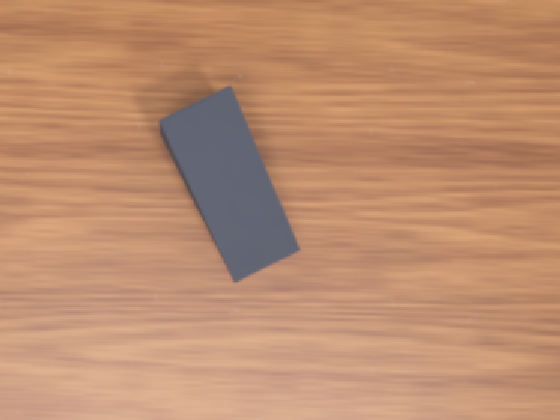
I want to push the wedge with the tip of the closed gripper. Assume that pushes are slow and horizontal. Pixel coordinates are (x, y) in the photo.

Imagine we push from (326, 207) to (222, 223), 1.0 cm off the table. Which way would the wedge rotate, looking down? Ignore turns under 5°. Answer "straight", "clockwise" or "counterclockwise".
clockwise
